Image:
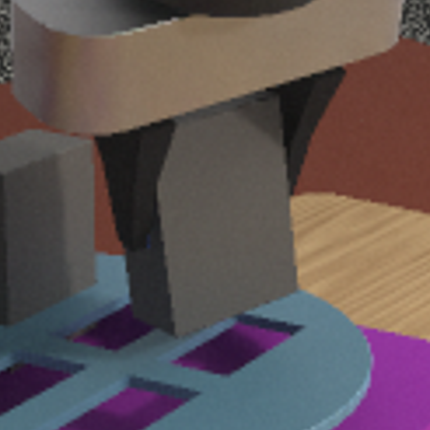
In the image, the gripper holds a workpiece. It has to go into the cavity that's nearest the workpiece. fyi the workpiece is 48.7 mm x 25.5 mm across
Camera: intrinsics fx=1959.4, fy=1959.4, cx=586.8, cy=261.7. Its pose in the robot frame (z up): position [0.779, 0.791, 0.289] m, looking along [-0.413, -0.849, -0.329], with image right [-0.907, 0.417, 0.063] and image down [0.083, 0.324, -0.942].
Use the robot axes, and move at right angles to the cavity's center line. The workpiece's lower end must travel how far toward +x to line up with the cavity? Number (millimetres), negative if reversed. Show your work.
Move to the right ≈ 5.1 mm, along [-0.97, 0.26, 0.00]
Move away from the viewer ≈ -6.9 mm, along [-0.26, -0.97, 0.00]
x: 5.1 × -0.97 + -6.9 × -0.26 = -3.2 mm
Answer: -3.2
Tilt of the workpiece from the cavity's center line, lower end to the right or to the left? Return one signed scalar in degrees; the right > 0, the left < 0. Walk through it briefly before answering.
Lower end at [216, 304]
50 mm back along its center line: [199, 164]
If it were straight, that would be at [217, 160]
The difference has a component of 17.3 px to the left
At about 3.15 px/mm, that's 17.3 / 3.15 = 5.5 mm
Its top leans asin(5.5 / 50) = 6° that way, so its lower end points to the right
Answer: 6
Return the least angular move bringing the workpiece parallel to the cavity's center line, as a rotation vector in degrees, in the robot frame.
[2, -7, 0]
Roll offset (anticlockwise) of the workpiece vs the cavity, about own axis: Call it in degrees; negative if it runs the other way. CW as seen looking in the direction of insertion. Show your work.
Across its lower end, its midline runs from [156, 328] to [275, 282]
Matched to the cavity, that would run from [177, 334] to [253, 276]
So it's rolled about 24° clockwise
Answer: -24
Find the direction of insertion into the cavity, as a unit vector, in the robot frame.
[0.00, 0.00, -1.00]
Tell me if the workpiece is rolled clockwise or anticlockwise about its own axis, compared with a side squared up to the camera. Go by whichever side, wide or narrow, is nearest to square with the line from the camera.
Anticlockwise
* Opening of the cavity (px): [232, 342]
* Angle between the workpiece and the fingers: 15°
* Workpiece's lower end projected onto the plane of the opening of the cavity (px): [216, 335]
